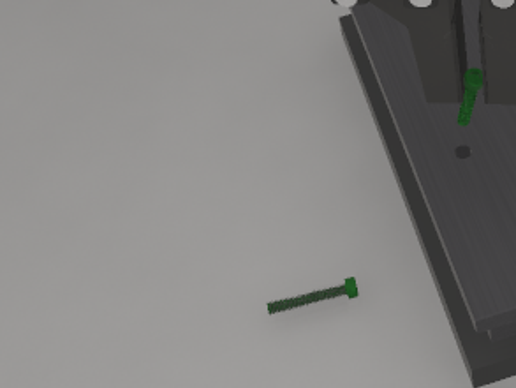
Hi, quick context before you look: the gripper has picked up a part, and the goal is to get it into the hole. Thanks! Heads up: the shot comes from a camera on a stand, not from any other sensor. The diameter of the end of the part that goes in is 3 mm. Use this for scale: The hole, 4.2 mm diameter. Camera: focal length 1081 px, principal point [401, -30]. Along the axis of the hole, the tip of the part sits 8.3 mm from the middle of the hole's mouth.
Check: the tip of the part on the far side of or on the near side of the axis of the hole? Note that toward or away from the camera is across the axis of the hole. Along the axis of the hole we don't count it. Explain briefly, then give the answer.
Lower end at [463, 121], hole at [462, 151]
Gap along the axis ≈ 8.3 mm
Pushed straight in, it lands at [465, 145]
Its miss has a component of 6.4 px to the far side
Scale that way ≈ 3.2 px/mm
Offset = 6.4 / 3.2 = 2.0 mm
Final answer: Far side
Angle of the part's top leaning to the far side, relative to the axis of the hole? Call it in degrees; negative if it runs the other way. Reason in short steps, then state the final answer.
Lower end at [463, 121]
20 mm back along its center line: [474, 77]
If it were straight, that would be at [456, 58]
The difference has a component of 17.6 px to the near side
At about 3.18 px/mm, that's 17.6 / 3.18 = 5.5 mm
Its top leans asin(5.5 / 20) = 16° that way, so its lower end points to the far side
Final answer: -16
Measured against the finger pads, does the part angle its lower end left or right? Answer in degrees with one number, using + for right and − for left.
-12
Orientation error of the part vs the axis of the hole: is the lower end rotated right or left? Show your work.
Lower end at [463, 121]
20 mm back along its center line: [474, 77]
If it were straight, that would be at [456, 58]
The difference has a component of 15.7 px right
At about 4.57 px/mm, that's 15.7 / 4.57 = 3.4 mm
Its top leans asin(3.4 / 20) = 10° that way, so its lower end points left
Final answer: Left
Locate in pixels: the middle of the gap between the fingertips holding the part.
[476, 85]
